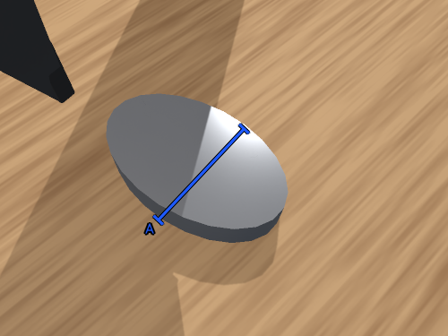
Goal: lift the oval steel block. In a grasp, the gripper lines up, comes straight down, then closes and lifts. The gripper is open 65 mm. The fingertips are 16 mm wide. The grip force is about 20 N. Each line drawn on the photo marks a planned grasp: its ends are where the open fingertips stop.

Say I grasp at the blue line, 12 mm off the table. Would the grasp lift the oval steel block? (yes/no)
yes
